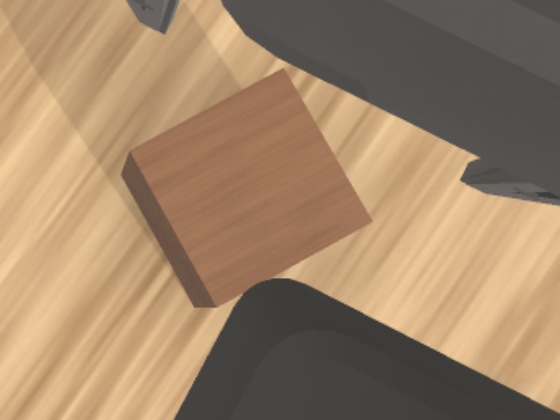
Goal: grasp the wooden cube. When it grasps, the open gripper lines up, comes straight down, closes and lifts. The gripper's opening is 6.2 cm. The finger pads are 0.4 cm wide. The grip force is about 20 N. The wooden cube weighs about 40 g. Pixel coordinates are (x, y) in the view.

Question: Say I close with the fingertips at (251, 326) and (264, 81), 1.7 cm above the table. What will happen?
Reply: It's held firmly, and lifts cleanly.
